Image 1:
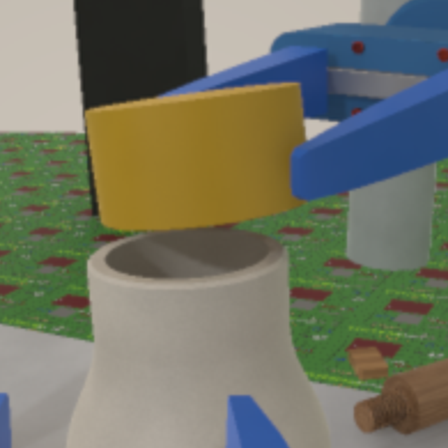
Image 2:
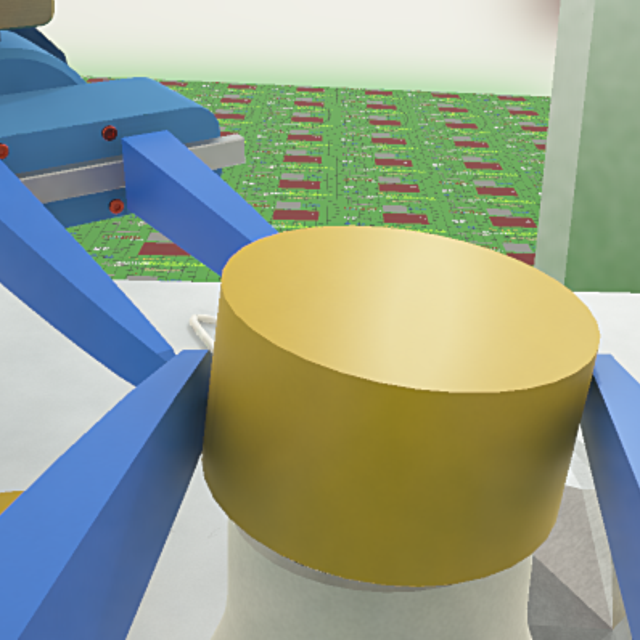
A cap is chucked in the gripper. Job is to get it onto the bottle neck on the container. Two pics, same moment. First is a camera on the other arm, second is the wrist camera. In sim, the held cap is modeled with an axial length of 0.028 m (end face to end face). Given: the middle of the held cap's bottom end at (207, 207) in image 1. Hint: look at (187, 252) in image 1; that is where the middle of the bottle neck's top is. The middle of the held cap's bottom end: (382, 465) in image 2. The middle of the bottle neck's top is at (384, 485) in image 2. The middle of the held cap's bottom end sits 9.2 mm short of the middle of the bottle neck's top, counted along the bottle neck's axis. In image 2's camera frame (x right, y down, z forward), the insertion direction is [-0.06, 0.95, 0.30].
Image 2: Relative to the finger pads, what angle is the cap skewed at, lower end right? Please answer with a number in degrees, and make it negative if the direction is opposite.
-9.4
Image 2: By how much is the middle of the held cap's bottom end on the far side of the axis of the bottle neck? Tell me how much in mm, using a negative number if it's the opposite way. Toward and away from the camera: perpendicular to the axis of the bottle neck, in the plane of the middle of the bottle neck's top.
-9.1
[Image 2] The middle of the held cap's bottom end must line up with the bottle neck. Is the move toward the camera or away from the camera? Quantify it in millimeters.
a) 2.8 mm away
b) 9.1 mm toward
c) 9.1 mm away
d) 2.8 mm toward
c
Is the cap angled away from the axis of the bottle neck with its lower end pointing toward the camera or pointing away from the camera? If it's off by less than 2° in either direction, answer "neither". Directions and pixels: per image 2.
neither
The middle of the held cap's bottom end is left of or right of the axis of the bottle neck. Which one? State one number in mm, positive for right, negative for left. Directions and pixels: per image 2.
-0.4
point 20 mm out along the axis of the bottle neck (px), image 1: (181, 172)
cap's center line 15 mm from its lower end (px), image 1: (199, 147)
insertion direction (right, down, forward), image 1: [0.08, 0.95, 0.30]
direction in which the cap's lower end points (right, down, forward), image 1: [0.14, 0.97, 0.22]
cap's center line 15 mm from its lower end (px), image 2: (398, 376)
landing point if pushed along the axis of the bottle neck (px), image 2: (379, 519)
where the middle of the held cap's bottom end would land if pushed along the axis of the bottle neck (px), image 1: (208, 243)
